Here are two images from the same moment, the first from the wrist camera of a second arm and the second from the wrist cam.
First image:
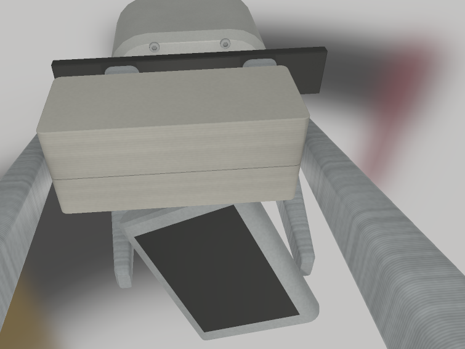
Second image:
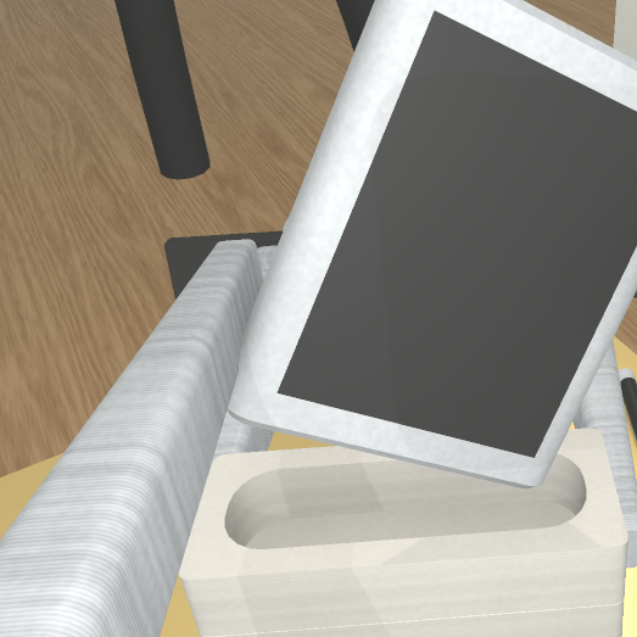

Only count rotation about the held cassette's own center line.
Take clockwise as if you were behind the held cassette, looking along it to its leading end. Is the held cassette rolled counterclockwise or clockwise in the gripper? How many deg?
19° counterclockwise

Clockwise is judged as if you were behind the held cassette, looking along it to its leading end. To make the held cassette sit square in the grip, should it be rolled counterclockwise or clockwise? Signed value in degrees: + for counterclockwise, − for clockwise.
-19

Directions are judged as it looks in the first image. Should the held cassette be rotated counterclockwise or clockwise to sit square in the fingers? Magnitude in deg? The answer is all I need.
19° counterclockwise

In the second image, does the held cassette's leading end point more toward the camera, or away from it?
away
